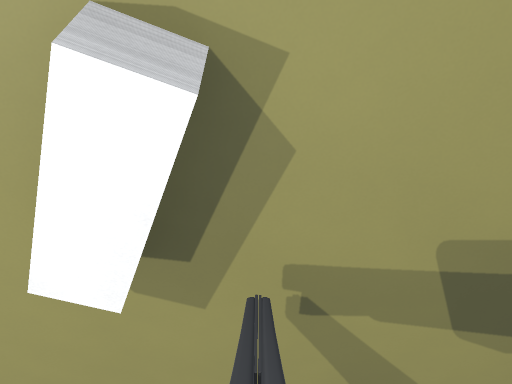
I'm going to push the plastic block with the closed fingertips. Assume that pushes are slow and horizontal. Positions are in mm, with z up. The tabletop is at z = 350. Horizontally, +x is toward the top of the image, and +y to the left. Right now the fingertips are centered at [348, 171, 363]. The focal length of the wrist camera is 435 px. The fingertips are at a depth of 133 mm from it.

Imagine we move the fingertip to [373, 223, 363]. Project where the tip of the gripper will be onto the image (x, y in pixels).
[66, 251]

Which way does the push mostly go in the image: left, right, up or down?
left

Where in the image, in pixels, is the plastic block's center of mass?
[107, 183]

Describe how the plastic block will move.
It slides, and turns clockwise by about 30° (seen from above).
